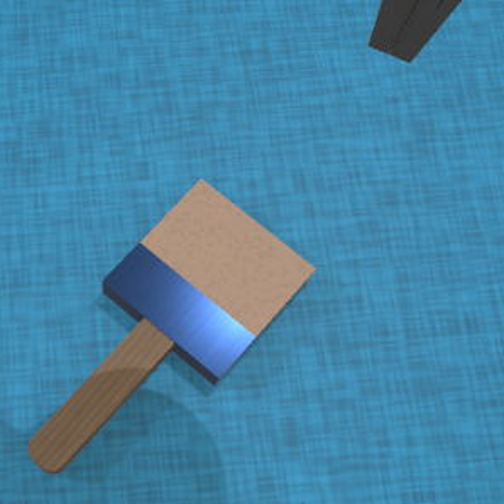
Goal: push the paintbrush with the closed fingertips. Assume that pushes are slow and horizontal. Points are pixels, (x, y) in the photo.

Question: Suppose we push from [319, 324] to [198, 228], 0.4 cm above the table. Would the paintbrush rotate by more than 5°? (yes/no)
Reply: yes
